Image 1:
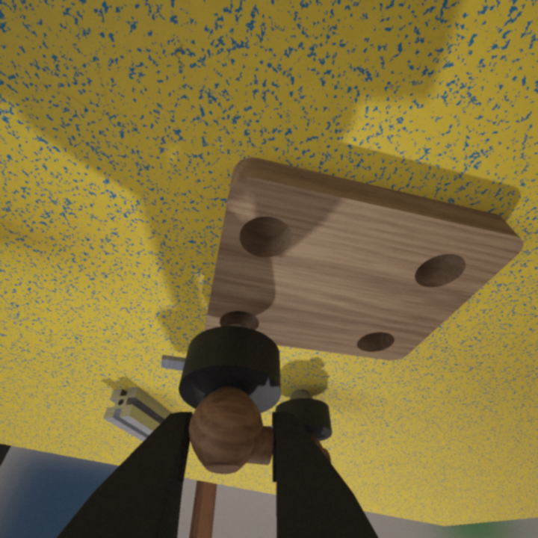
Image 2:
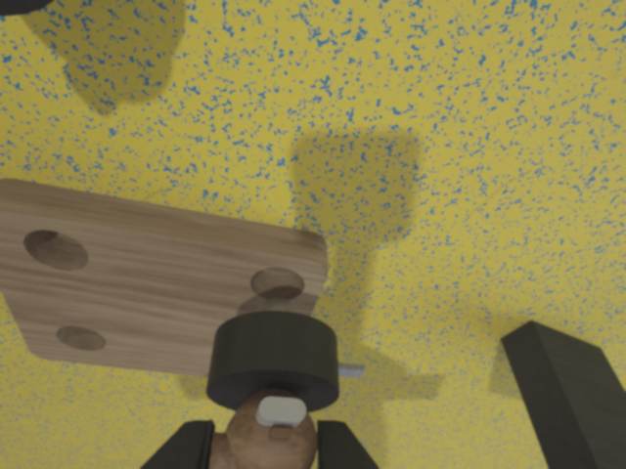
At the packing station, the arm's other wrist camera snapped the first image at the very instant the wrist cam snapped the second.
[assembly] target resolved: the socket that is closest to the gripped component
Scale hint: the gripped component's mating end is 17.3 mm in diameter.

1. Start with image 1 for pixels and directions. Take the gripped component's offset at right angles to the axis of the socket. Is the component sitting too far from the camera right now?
No

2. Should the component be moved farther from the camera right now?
Yes

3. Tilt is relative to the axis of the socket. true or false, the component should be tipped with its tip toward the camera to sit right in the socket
true

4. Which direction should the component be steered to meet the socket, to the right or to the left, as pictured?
It should be steered to the right.

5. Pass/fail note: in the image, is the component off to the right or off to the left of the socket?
Off to the left
